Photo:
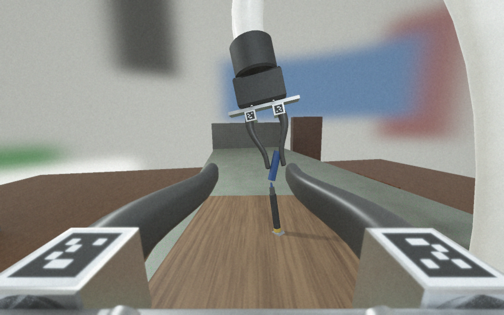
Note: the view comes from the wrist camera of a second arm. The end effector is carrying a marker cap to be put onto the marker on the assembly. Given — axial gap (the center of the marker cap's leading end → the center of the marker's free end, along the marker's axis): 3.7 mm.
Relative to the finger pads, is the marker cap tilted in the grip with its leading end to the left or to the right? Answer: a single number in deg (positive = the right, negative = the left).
-24
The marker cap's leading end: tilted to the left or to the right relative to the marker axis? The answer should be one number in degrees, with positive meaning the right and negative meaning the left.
-19
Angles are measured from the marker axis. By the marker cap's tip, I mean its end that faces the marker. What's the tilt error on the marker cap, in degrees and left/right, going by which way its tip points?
19° left
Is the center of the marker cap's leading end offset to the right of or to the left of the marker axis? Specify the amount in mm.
right, 1.0 mm
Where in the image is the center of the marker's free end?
(271, 182)
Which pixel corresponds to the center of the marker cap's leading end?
(271, 180)
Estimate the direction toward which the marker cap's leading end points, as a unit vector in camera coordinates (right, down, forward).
[-0.20, 0.98, 0.05]
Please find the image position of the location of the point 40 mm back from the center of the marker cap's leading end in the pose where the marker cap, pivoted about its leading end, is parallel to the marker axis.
(268, 155)
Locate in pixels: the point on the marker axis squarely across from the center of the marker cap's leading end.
(270, 180)
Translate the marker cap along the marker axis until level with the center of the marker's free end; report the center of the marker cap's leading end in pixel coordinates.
(271, 182)
